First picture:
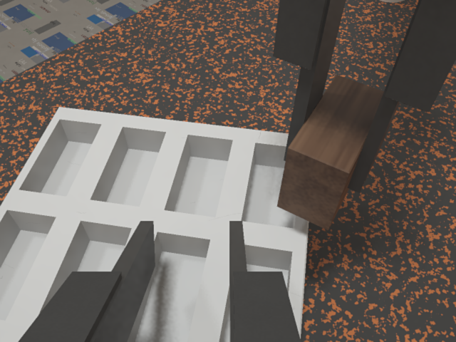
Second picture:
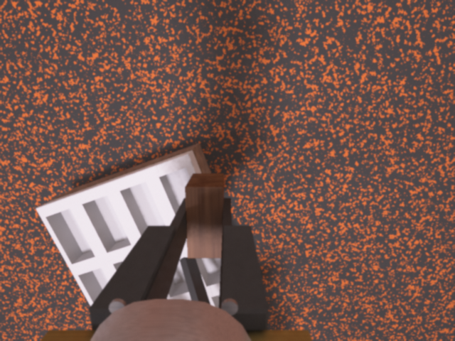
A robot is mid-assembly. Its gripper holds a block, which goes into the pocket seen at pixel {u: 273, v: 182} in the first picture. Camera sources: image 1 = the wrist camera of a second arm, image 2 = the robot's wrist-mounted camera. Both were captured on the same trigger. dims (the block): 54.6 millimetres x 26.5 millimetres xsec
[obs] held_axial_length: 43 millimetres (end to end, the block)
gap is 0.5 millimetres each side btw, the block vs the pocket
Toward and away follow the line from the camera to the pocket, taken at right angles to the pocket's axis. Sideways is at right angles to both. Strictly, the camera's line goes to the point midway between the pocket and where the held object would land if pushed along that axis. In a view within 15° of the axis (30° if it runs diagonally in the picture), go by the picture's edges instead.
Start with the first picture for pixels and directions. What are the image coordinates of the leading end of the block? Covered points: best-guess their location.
(323, 179)
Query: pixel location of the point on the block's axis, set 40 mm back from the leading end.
(340, 123)
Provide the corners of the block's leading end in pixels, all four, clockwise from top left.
(320, 137), (364, 155), (327, 229), (278, 206)
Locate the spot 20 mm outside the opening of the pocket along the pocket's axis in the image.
(276, 158)
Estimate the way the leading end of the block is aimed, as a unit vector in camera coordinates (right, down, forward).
[-0.02, 0.63, 0.78]
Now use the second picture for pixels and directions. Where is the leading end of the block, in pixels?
(209, 203)
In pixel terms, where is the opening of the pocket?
(183, 199)
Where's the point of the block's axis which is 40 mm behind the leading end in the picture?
(205, 222)
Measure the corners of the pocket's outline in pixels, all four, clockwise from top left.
(158, 177), (185, 167), (207, 220), (181, 228)
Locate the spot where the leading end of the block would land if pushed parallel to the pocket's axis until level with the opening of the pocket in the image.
(210, 197)
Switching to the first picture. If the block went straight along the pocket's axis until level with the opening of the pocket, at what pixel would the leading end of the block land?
(318, 198)
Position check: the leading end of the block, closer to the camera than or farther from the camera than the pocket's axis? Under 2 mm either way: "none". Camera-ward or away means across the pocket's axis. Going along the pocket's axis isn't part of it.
closer
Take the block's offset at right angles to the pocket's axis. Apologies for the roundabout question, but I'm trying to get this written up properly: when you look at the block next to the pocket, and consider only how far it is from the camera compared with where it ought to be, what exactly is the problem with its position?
It's too close to the camera
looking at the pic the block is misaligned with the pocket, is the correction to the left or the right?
to the left
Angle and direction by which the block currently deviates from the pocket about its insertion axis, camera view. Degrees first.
19.8° clockwise
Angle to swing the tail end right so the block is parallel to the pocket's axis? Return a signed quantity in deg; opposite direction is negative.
-1.9
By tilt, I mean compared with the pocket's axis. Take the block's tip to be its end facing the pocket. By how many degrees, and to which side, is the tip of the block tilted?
1.9° to the left
